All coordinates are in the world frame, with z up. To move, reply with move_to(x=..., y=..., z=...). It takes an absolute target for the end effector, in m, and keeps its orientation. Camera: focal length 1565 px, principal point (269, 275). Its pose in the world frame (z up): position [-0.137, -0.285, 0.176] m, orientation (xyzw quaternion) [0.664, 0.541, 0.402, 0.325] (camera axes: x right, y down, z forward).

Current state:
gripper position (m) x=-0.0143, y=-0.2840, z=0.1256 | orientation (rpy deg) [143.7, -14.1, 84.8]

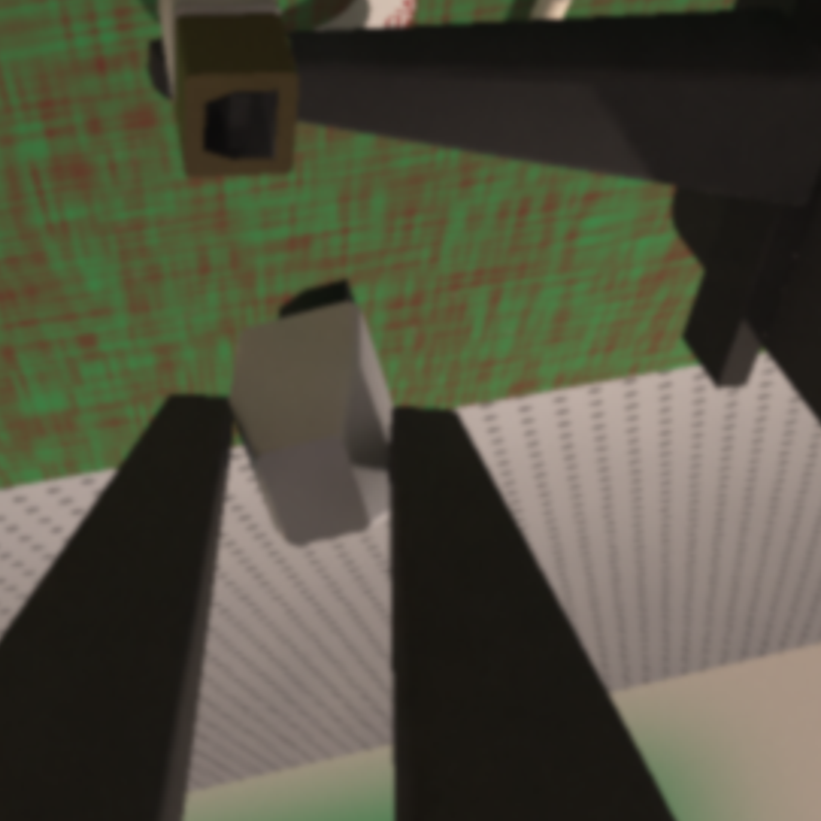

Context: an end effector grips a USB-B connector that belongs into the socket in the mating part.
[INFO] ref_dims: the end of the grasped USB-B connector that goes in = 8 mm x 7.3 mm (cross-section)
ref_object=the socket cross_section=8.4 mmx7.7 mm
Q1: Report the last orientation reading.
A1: [143.7, -14.1, 84.8]
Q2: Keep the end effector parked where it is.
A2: move_to(x=-0.0143, y=-0.2840, z=0.1256)
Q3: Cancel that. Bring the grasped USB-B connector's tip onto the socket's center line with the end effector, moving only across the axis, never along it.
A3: move_to(x=-0.0242, y=-0.2880, z=0.1212)
